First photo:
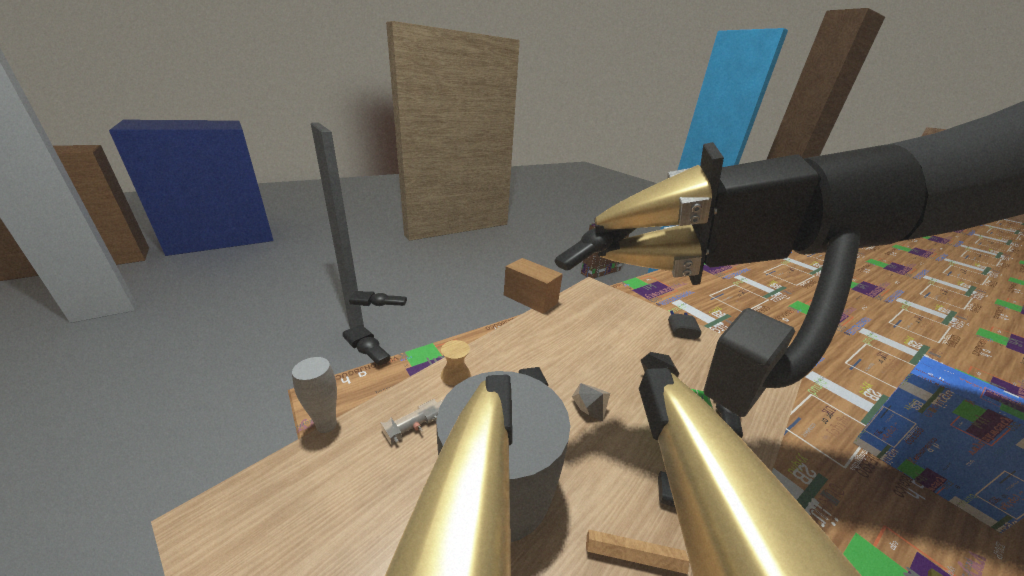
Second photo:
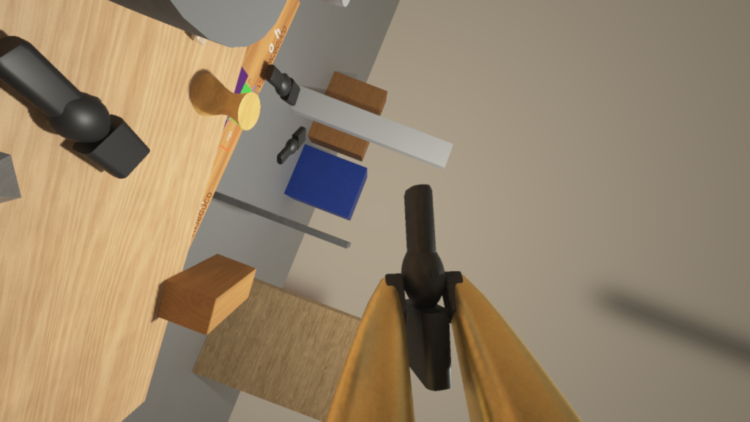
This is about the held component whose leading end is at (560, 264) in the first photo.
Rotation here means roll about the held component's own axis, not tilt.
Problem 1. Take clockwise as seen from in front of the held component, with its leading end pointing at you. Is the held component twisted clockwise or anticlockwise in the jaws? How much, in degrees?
13.1° anticlockwise
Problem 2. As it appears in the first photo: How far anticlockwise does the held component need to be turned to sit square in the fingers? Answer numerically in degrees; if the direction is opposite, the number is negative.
-13.1
